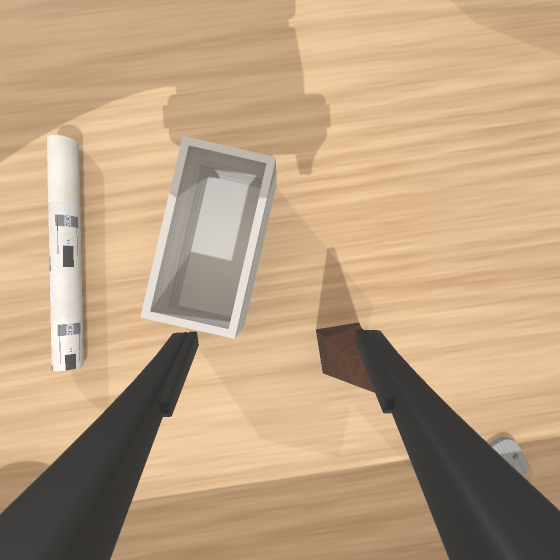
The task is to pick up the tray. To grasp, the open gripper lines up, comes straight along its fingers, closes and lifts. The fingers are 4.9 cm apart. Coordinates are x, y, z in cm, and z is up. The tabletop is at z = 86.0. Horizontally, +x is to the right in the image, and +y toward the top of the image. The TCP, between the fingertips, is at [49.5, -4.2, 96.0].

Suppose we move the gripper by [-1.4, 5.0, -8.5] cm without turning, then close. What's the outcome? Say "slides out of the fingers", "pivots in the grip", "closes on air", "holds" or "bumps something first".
holds
